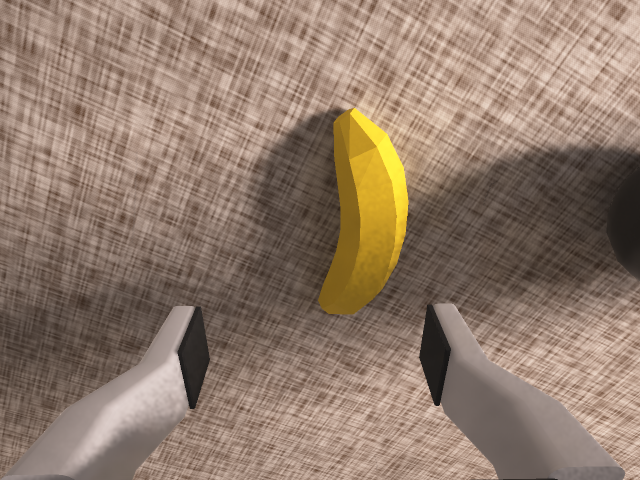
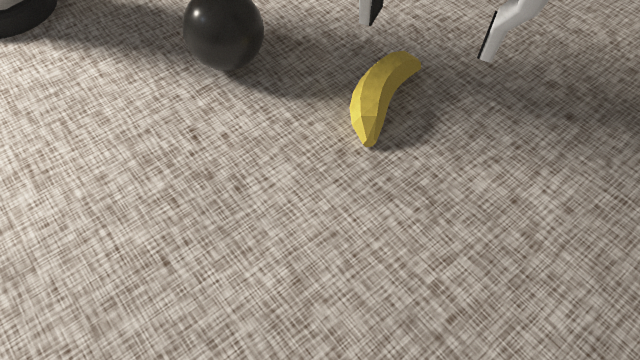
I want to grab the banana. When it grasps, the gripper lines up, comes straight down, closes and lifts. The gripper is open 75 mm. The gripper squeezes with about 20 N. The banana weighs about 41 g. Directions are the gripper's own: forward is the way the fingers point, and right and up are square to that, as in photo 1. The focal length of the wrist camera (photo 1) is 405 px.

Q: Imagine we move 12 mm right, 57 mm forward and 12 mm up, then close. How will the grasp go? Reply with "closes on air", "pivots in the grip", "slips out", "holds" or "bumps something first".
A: holds

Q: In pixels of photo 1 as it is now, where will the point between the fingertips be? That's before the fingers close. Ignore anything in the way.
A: (341, 227)

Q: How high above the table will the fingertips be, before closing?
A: 8 mm
